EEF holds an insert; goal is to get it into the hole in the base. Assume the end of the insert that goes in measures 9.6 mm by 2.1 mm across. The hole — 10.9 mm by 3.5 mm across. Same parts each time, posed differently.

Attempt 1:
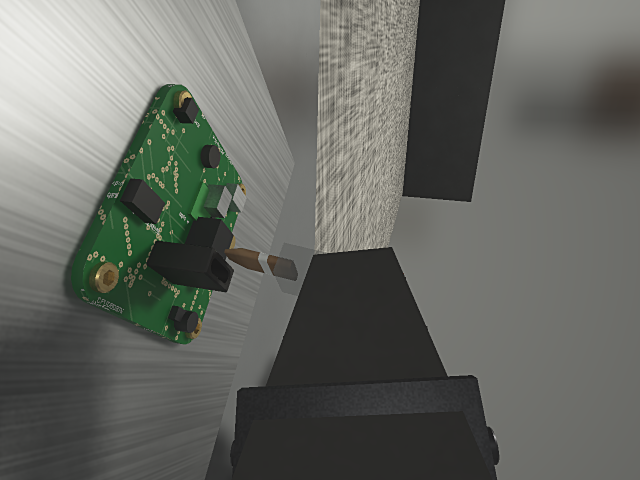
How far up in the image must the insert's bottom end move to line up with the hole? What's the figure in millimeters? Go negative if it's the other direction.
-4.5
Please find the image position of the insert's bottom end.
[227, 254]
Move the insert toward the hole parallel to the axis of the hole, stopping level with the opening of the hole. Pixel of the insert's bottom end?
[225, 254]

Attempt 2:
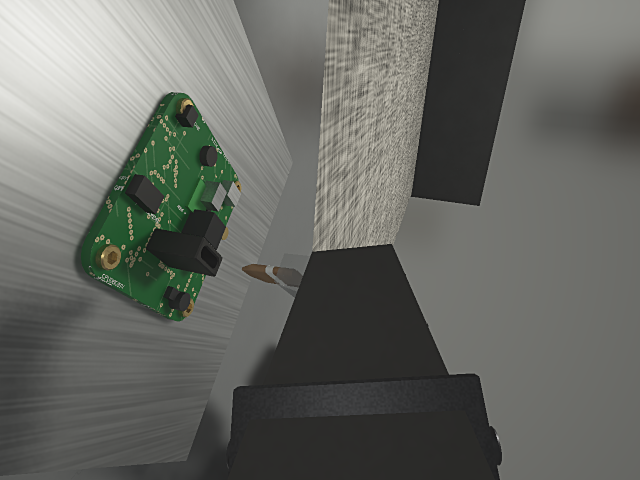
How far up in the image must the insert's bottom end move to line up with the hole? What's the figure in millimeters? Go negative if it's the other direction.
1.7
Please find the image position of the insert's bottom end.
[246, 271]
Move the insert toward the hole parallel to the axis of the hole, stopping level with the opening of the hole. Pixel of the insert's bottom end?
[208, 263]

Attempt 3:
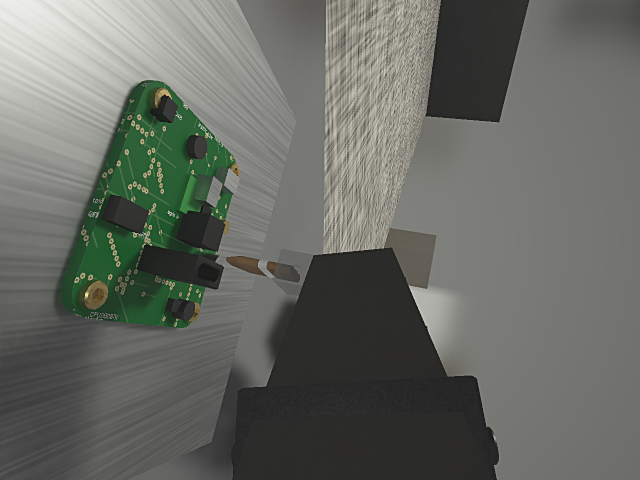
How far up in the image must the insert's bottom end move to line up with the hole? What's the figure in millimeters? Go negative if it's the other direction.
-4.1
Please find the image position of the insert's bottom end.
[229, 261]
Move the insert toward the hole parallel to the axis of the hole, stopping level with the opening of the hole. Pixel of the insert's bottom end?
[214, 258]

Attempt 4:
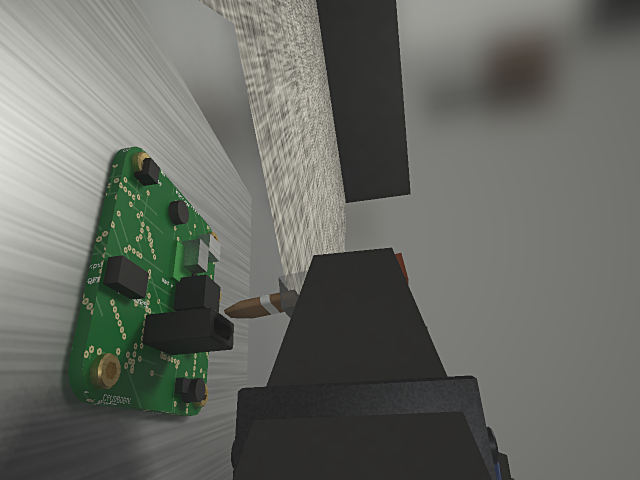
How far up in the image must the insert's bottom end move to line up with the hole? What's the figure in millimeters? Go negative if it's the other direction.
-3.6
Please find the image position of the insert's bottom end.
[228, 313]
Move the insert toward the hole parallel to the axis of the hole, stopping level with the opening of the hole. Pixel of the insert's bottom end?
[227, 313]

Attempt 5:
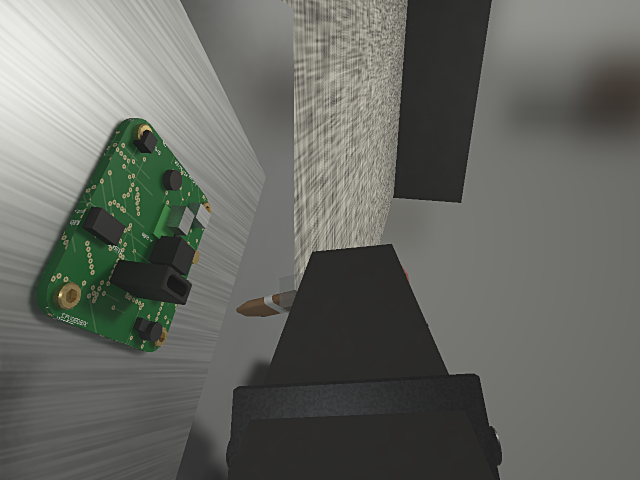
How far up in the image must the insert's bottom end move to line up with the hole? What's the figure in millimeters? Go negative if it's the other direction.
4.3
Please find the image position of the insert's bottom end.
[241, 312]
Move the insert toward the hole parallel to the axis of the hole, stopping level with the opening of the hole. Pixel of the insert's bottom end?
[173, 301]

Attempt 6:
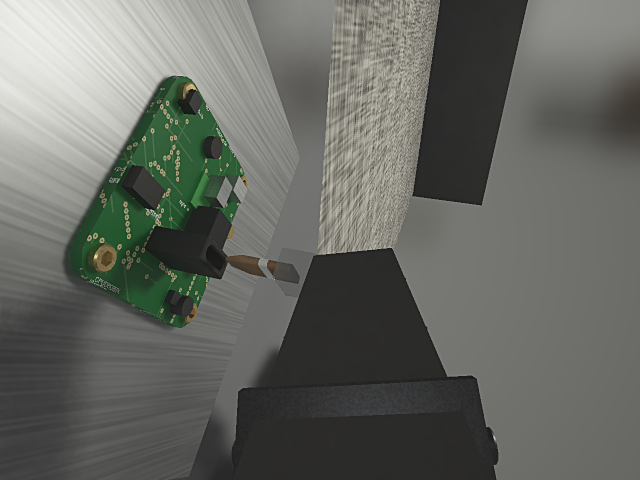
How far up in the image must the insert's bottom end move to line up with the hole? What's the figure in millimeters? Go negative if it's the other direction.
0.0
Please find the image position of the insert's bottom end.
[229, 261]
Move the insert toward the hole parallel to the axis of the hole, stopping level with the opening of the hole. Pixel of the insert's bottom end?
[216, 258]

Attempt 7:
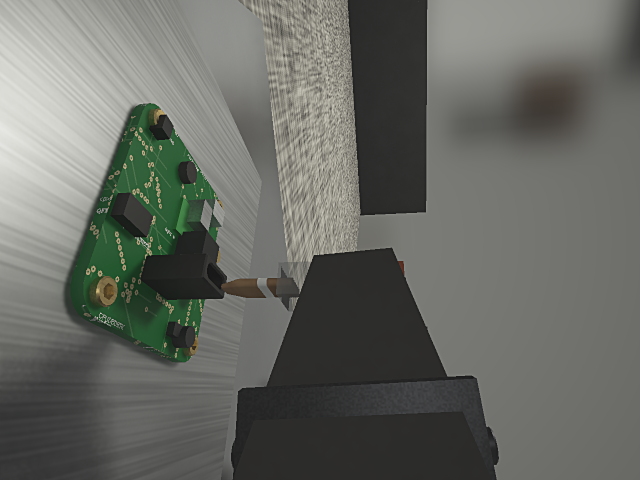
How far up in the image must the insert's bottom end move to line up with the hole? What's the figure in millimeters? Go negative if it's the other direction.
3.1
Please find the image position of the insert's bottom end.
[224, 289]
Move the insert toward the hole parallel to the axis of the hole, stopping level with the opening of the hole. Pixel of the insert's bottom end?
[214, 289]

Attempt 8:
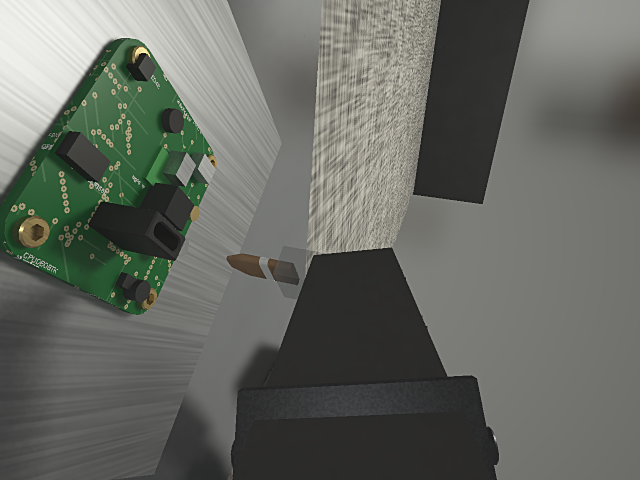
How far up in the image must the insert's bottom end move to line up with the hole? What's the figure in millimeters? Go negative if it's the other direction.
2.8
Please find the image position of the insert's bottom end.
[229, 261]
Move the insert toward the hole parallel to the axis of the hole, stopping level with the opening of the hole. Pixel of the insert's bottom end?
[191, 253]
